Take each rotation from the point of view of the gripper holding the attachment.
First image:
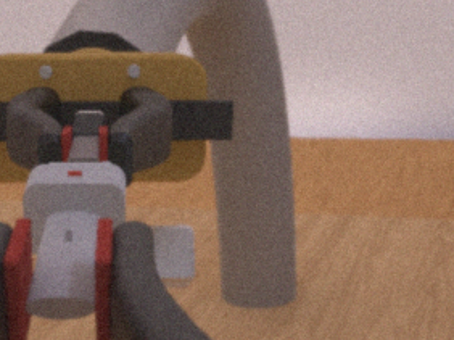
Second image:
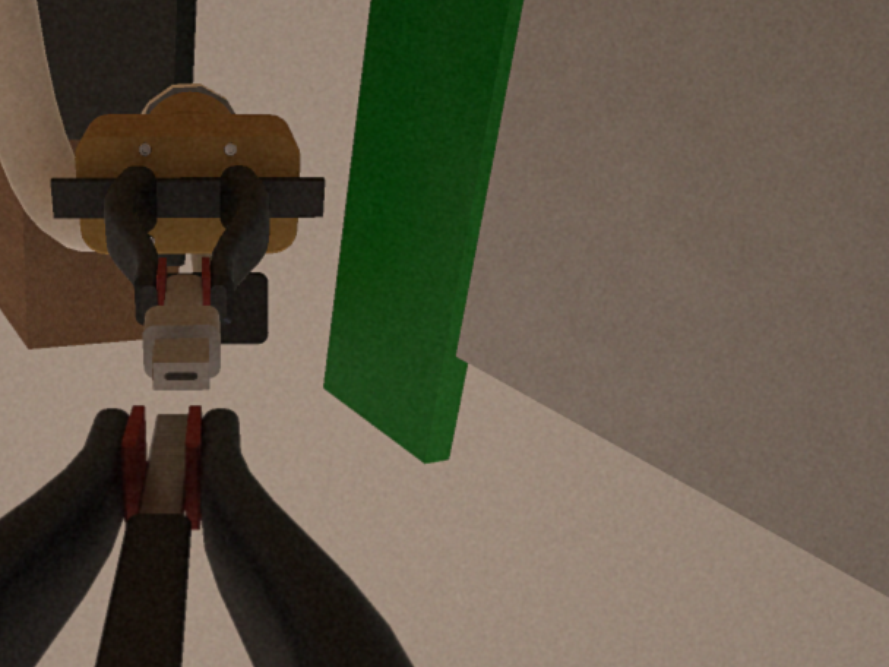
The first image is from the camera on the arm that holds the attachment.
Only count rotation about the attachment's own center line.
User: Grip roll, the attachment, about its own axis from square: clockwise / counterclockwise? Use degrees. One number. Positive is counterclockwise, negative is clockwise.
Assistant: 0.0
